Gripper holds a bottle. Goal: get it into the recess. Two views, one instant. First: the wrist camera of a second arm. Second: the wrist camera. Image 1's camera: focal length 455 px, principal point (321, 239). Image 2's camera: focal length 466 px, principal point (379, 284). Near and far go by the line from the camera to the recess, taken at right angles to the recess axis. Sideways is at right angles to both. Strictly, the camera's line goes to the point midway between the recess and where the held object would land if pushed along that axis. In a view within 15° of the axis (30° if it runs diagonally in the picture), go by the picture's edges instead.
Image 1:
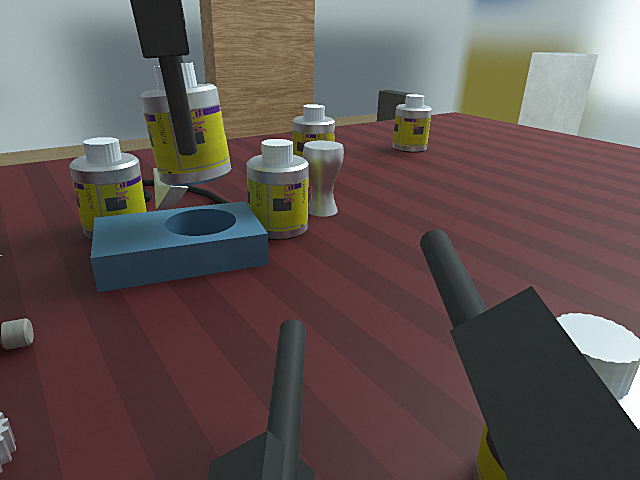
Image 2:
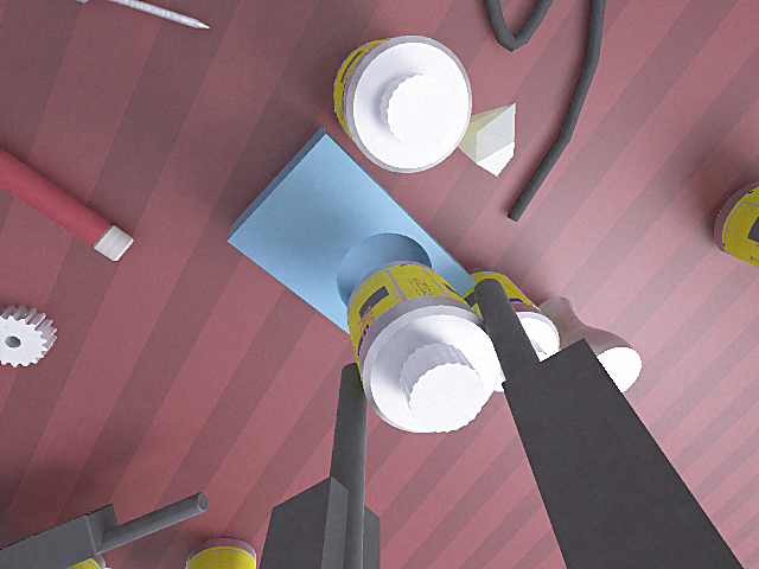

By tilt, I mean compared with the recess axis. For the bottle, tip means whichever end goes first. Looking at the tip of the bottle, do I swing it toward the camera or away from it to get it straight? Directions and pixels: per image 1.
Away
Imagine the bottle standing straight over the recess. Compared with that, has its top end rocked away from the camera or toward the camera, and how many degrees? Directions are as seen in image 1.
Away from the camera, 4 degrees.
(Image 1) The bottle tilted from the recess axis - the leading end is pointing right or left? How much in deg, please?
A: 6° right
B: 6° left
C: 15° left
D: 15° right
A
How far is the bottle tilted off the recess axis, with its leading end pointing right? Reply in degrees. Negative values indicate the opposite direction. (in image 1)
6
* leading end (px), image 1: (196, 176)
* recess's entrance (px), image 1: (200, 221)
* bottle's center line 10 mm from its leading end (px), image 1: (193, 159)
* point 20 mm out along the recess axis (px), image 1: (198, 190)
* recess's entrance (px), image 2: (385, 279)
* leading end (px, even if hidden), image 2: (399, 310)
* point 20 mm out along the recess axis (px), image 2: (394, 300)
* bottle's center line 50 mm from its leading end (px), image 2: (435, 375)
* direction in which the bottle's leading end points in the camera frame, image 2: [-0.16, -0.32, 0.93]
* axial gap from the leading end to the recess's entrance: 28.7 mm
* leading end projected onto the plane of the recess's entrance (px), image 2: (385, 279)
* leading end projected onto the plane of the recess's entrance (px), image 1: (201, 221)
